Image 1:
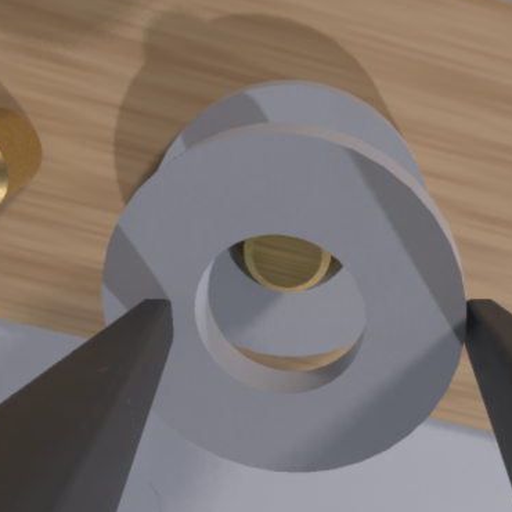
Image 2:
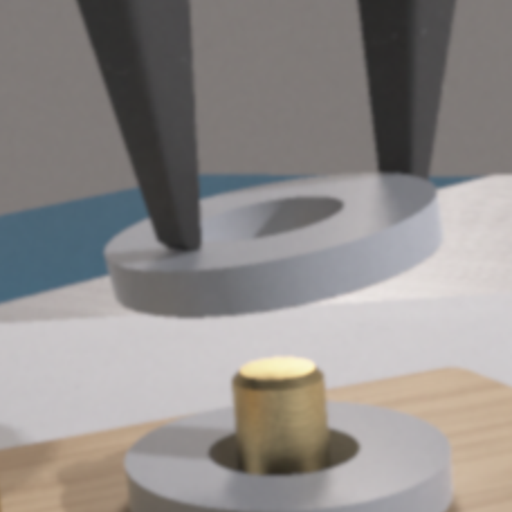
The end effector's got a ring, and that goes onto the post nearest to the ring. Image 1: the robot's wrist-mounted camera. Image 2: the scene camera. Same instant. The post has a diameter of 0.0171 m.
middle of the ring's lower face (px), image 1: x=287, y=298
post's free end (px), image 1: x=287, y=255
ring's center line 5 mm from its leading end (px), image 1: x=282, y=309
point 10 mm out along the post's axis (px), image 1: x=285, y=273
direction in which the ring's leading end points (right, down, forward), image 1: [0.13, -0.40, 0.91]
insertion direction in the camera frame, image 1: [0.00, -0.41, 0.91]
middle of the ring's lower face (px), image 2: x=274, y=261
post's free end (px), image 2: x=276, y=368
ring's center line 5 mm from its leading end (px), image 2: x=268, y=235
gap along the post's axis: 20.1 mm
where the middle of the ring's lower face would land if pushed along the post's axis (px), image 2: x=282, y=367
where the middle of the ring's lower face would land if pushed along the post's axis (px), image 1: x=291, y=258

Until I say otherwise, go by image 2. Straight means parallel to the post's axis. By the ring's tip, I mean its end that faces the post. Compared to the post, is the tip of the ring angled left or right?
Right.

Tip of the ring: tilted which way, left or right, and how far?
6° to the right

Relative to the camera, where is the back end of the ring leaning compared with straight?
Toward the camera
